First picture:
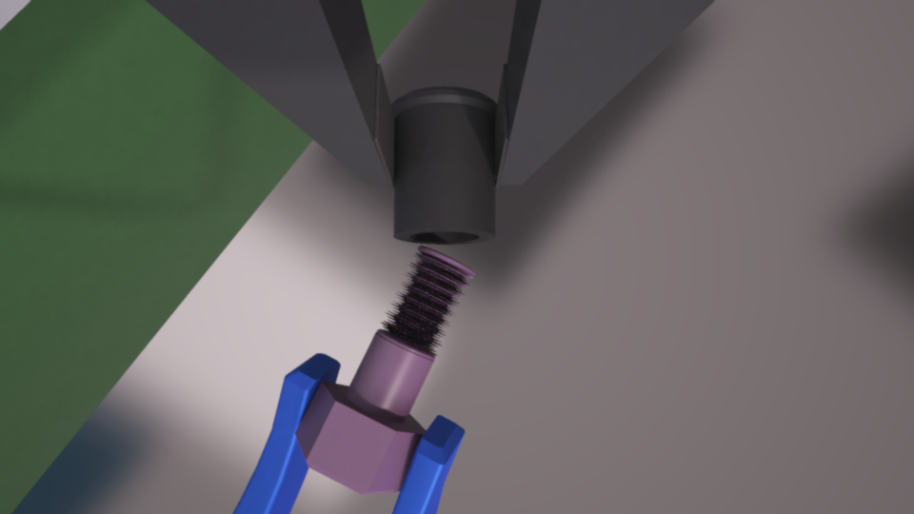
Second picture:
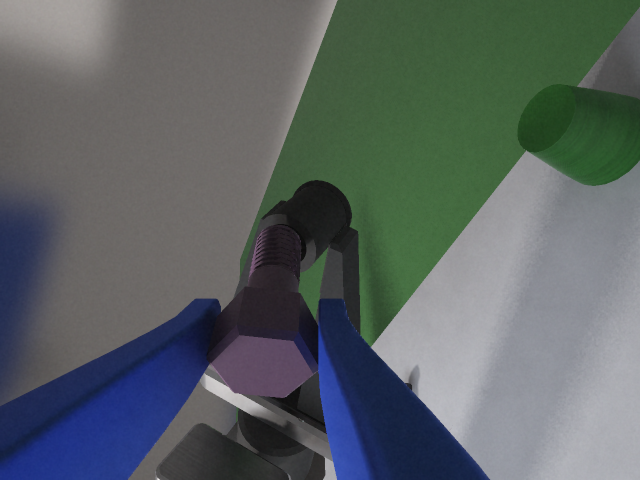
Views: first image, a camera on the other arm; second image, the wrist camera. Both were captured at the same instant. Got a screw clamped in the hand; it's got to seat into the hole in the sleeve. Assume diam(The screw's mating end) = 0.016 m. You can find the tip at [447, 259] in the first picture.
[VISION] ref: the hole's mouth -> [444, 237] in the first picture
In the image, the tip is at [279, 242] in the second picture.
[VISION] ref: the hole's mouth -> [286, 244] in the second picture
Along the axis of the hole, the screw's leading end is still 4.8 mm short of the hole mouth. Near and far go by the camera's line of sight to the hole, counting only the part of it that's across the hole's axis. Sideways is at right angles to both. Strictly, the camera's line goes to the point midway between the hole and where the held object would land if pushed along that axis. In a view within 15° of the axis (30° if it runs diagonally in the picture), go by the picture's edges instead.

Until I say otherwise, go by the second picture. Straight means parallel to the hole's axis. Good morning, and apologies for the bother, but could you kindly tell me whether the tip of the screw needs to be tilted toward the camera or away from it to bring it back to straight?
Toward
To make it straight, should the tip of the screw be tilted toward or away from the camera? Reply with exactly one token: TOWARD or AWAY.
TOWARD
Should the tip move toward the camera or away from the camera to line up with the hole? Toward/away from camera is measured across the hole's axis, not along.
away
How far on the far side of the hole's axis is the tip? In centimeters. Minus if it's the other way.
-0.25
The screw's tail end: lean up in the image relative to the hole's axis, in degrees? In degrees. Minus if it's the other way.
-22
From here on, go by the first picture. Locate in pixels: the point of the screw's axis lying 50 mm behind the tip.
[354, 451]
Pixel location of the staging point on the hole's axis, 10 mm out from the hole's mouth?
[444, 279]
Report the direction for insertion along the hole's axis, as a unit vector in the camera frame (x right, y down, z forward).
[0.00, -0.99, 0.12]
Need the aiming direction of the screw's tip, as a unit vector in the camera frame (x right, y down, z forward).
[0.43, -0.90, 0.10]
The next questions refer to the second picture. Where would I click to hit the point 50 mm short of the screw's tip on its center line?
[264, 355]
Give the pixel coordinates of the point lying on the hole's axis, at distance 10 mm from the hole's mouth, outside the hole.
[272, 257]
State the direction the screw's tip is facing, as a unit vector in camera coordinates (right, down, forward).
[0.00, -0.56, 0.83]
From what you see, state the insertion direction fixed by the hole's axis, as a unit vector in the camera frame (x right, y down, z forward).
[0.43, -0.44, 0.79]
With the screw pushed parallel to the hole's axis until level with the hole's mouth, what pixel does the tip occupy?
[285, 236]
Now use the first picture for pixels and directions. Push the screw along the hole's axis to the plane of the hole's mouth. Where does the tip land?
[447, 239]
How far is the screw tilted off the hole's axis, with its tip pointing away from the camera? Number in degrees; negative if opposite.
-1
